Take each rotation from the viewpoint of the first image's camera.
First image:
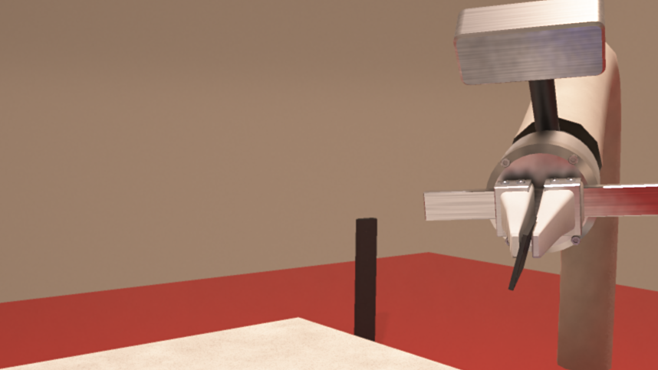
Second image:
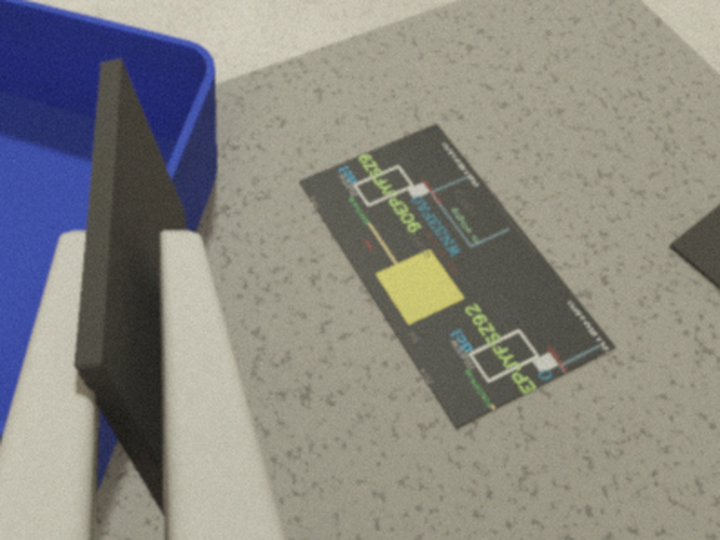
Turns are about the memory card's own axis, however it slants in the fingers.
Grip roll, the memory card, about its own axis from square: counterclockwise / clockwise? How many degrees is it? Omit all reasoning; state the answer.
clockwise, 17 degrees
